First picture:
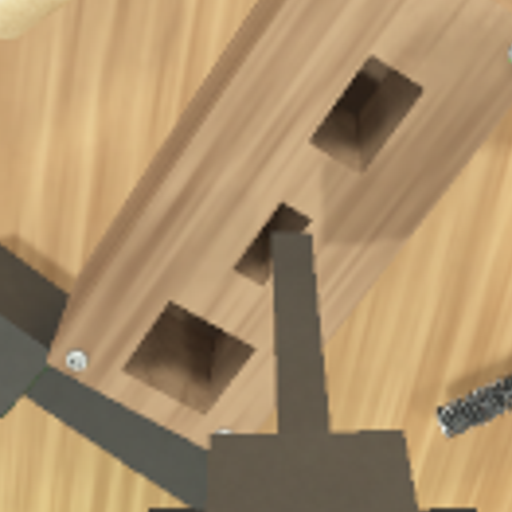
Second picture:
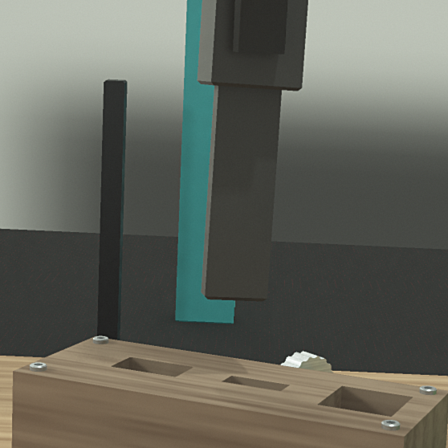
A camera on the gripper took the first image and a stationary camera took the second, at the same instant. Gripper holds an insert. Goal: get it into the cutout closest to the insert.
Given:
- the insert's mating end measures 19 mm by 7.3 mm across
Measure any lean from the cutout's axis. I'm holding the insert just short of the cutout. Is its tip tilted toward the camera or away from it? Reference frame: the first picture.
Toward the camera.
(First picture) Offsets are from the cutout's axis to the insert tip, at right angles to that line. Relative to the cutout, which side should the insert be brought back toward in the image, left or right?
Left
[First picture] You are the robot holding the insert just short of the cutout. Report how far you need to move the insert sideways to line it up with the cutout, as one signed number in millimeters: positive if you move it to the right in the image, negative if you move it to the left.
-4.2 mm
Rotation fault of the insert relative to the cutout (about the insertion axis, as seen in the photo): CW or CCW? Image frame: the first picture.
CCW
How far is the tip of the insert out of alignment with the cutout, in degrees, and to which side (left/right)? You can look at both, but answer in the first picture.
3 degrees, left
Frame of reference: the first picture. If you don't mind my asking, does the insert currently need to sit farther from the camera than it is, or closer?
farther
